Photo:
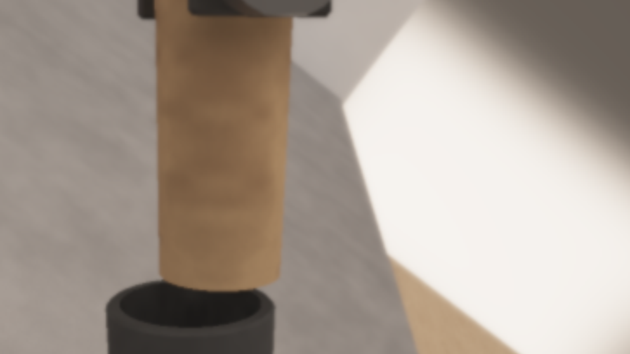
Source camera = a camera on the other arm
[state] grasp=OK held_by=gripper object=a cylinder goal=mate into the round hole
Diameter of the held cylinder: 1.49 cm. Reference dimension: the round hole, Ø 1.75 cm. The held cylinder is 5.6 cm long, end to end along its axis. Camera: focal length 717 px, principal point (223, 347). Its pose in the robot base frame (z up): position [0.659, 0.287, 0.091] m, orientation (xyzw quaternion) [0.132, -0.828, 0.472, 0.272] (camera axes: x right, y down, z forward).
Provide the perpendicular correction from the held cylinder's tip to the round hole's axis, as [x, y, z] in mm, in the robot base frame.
[3.0, 0.9, -1.9]

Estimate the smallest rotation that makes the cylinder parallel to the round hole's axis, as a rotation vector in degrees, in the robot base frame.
[0, 1, 0]

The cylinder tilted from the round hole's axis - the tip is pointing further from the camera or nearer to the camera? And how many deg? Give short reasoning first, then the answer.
If it were straight, the cylinder would be seen about 73° from end-on
It's seen about 74° from end-on
Its back end leans 74 - 73 = 1° further from the camera, so its tip points nearer to the camera
Final answer: 1° nearer
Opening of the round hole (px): (190, 302)
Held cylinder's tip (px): (219, 272)
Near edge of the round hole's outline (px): (189, 327)
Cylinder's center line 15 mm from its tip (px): (221, 146)
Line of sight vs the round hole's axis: 71°
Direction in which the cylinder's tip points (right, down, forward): [-0.02, 0.92, 0.38]
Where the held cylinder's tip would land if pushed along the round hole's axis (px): (219, 299)
